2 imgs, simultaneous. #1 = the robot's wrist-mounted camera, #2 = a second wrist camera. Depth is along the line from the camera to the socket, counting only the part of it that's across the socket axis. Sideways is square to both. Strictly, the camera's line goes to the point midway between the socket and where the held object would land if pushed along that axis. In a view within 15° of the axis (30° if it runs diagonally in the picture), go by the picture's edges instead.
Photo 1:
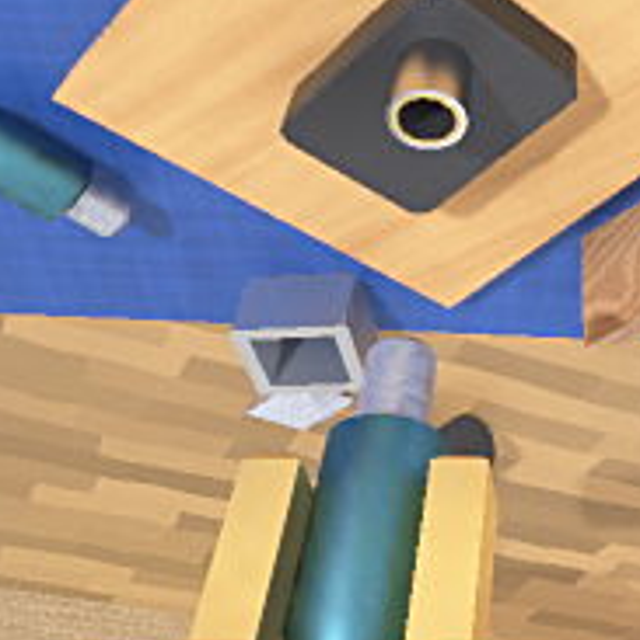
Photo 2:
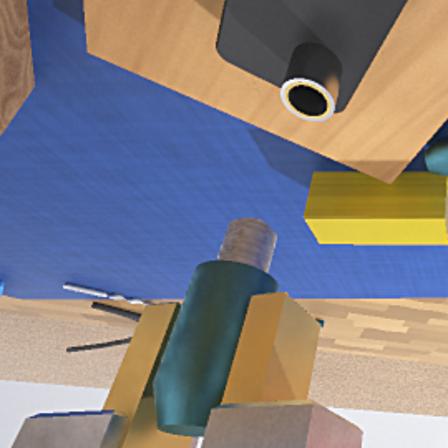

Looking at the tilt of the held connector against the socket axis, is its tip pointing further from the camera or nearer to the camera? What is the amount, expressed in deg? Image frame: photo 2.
3 degrees further

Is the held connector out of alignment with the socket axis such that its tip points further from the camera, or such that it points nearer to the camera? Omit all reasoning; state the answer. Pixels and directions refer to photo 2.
further

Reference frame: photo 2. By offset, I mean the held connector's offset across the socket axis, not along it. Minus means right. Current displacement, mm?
4.0 mm

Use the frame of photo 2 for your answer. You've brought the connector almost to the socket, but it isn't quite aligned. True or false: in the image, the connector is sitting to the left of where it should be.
True

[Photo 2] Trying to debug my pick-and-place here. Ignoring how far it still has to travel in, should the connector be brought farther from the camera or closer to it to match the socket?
Farther

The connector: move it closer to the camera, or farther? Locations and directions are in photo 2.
Farther
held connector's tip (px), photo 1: (404, 348)
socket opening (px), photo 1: (426, 119)
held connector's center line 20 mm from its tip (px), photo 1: (379, 487)
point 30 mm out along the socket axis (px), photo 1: (403, 250)
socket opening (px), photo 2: (308, 101)
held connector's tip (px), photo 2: (254, 227)
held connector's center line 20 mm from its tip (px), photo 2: (230, 307)
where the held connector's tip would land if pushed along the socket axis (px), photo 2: (294, 89)
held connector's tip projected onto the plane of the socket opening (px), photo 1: (438, 136)

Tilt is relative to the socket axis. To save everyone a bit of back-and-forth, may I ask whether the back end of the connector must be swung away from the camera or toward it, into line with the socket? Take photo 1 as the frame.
Toward

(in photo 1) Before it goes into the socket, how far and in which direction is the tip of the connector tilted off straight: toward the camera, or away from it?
3° toward the camera

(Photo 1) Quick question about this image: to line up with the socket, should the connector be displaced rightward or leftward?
It should be displaced leftward.

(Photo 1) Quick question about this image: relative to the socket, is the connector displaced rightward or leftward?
It's displaced rightward.
